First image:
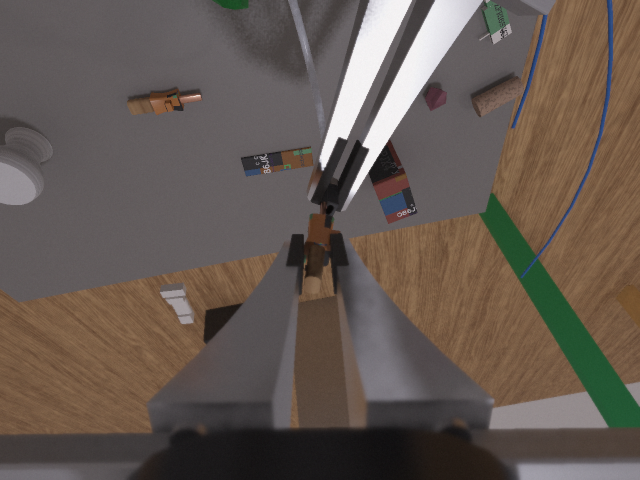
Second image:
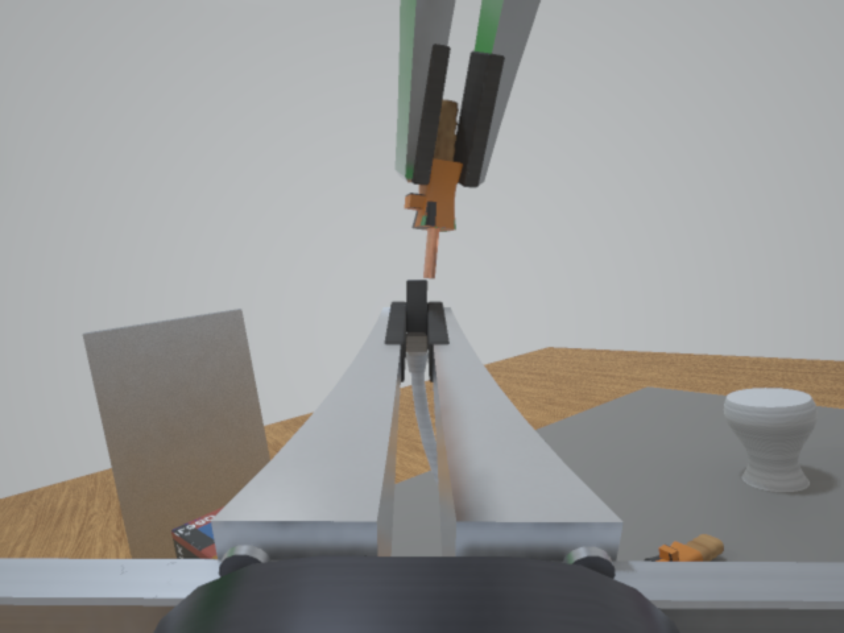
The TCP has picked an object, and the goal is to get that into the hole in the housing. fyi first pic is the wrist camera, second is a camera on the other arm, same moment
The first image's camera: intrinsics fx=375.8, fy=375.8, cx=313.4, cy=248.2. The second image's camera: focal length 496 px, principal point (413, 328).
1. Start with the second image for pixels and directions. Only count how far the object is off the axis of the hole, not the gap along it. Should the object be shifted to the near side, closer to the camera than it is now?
No
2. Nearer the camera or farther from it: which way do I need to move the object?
Farther from it.
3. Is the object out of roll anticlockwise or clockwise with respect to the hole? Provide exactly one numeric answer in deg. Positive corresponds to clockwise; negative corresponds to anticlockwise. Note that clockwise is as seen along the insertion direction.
-17
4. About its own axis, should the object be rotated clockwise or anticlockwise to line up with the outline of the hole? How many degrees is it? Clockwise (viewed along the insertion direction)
Clockwise, 17°
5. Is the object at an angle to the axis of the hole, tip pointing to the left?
Yes
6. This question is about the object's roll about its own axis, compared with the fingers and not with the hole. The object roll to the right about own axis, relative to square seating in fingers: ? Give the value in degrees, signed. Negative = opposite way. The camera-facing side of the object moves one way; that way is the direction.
-7
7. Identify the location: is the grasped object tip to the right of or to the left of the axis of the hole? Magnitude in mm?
Right, 4 mm
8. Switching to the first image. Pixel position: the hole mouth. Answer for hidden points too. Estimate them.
(329, 210)
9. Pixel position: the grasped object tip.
(323, 206)
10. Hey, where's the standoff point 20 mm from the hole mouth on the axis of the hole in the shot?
(329, 236)
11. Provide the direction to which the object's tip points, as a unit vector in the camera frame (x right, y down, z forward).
[0.10, -0.68, 0.73]
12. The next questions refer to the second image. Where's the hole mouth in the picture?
(417, 279)
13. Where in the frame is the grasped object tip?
(428, 278)
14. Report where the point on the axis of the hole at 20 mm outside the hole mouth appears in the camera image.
(417, 215)
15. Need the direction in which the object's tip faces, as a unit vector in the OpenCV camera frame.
[-0.09, 0.99, 0.09]
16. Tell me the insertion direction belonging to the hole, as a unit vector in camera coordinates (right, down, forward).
[0.00, 0.99, 0.10]
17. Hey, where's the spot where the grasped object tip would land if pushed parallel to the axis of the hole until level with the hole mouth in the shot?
(428, 279)
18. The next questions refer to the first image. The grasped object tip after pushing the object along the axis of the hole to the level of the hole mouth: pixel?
(323, 205)
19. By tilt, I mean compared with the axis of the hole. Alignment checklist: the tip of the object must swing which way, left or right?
left
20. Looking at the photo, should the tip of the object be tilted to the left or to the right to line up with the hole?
To the left.
